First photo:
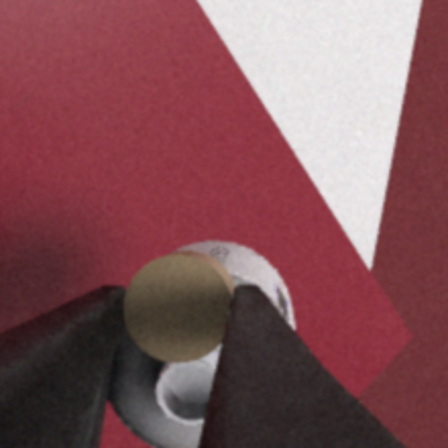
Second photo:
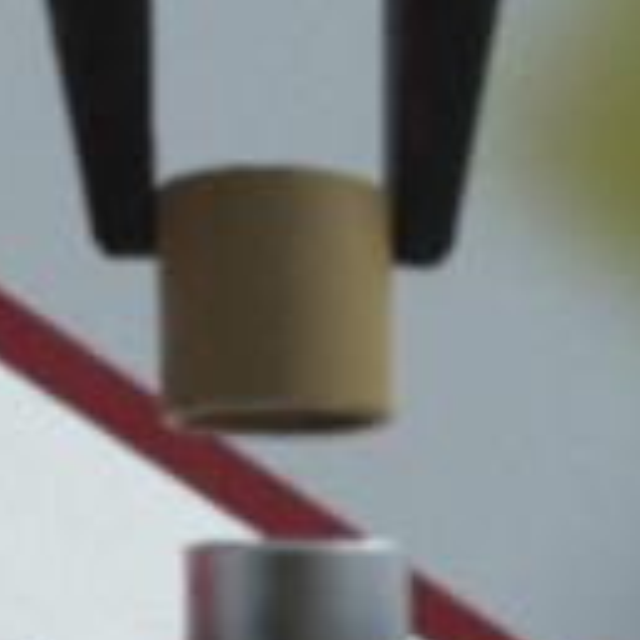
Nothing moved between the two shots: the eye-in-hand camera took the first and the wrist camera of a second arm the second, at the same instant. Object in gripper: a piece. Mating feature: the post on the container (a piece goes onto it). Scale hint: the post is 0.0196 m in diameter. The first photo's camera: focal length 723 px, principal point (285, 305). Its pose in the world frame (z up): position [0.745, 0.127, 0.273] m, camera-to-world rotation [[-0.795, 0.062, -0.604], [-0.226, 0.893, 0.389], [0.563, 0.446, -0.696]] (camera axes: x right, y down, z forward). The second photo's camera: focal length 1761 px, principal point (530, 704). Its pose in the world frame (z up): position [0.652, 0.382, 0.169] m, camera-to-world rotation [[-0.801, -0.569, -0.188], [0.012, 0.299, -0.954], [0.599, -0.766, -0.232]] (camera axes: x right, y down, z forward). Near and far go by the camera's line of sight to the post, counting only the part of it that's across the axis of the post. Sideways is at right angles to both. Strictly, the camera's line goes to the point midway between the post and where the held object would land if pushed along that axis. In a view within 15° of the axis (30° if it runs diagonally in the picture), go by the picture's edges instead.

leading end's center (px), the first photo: (189, 298)
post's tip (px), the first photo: (191, 392)
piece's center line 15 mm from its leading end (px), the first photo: (182, 305)
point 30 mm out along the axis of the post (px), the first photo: (178, 435)
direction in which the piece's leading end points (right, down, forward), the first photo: [-0.03, -0.12, 0.99]
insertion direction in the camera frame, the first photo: [-0.02, -0.21, 0.98]
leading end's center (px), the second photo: (277, 422)
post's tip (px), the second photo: (296, 542)
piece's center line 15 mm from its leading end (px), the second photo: (274, 274)
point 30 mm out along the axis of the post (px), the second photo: (292, 186)
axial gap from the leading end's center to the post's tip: 12 mm
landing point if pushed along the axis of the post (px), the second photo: (278, 537)
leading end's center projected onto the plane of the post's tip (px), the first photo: (193, 289)
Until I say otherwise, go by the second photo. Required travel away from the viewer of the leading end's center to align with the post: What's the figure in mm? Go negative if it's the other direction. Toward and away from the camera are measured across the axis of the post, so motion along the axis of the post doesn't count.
-29
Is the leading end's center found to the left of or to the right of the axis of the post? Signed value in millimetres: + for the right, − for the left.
-2
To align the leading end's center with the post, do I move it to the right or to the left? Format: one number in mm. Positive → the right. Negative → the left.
2
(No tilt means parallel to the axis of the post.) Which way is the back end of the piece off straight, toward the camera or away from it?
Away from the camera, by 6°.
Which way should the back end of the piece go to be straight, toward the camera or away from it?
Toward the camera, by 6°.
